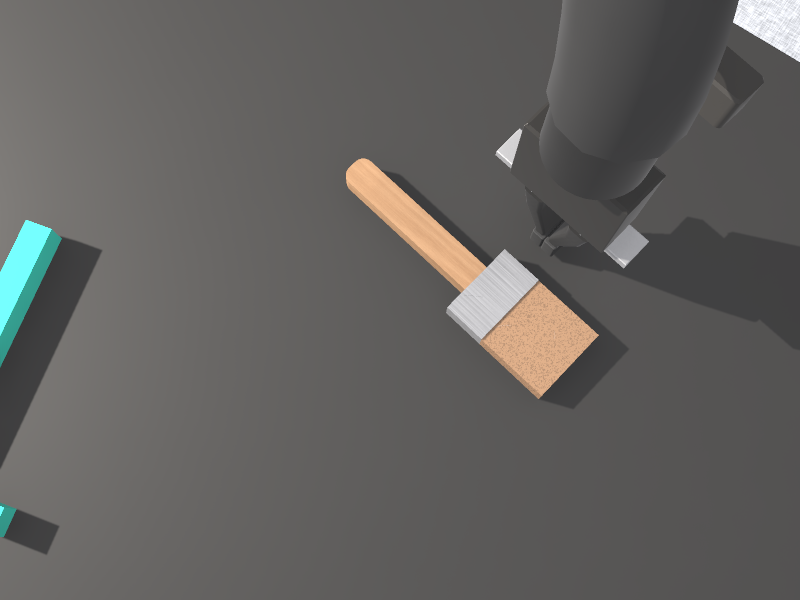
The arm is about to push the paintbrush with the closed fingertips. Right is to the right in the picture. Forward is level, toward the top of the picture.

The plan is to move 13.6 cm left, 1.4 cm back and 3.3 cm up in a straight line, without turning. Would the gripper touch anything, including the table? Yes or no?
Yes
